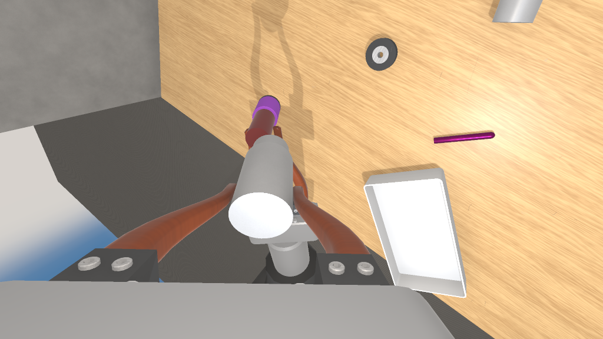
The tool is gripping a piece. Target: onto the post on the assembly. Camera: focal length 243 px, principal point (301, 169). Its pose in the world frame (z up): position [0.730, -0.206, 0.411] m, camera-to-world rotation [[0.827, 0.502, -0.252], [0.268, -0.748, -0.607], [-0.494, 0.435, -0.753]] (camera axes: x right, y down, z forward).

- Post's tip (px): (257, 139)
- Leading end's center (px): (270, 150)
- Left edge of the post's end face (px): (245, 135)
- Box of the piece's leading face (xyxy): [252, 134, 289, 165]
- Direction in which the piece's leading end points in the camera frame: [-0.03, -0.56, 0.82]
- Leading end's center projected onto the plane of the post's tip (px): (271, 149)

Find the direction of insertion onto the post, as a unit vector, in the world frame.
[-0.48, -0.09, -0.87]

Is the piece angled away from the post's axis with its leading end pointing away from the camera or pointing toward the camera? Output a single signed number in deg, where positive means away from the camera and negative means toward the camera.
0

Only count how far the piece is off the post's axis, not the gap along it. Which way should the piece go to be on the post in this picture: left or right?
left

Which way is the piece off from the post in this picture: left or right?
right

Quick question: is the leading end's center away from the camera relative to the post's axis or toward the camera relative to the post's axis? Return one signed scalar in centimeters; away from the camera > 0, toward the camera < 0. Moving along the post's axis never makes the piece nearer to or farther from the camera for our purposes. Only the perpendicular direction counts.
0.56

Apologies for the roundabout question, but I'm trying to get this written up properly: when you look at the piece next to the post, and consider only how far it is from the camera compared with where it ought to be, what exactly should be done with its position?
Move it closer to the camera

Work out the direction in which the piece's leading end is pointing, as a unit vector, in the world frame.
[-0.52, -0.09, -0.85]

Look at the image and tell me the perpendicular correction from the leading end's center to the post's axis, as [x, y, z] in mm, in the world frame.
[-11.5, 6.4, 5.7]
